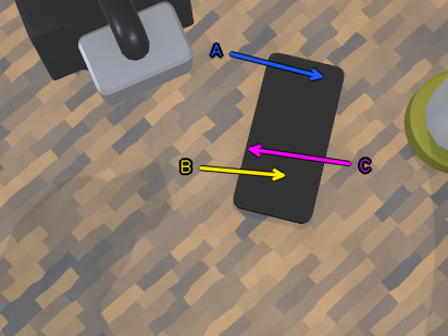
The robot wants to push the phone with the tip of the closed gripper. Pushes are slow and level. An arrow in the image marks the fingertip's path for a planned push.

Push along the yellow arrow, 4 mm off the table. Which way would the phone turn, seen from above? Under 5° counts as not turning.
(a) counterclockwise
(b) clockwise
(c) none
a
